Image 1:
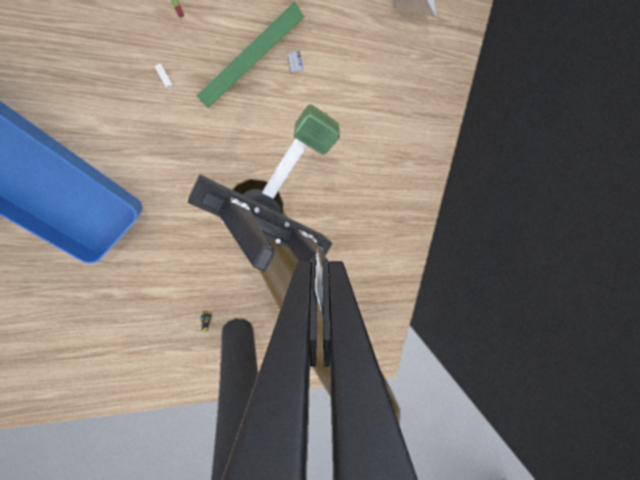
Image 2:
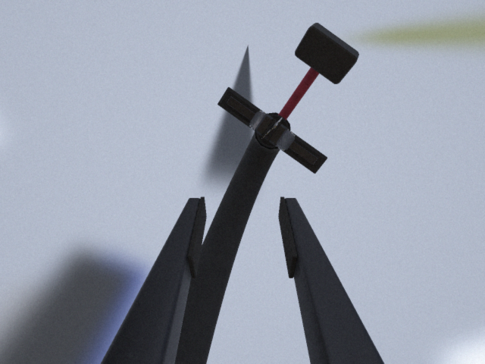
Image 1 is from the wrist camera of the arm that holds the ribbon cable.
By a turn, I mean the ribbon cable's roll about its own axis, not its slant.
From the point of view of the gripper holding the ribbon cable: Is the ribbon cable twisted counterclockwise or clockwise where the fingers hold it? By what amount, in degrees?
12° counterclockwise
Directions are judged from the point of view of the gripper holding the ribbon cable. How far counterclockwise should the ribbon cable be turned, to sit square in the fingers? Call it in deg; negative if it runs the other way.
-12
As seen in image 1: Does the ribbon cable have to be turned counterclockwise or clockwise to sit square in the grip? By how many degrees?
12° clockwise
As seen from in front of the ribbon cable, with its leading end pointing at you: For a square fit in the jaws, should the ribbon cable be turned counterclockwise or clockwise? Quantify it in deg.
12° counterclockwise
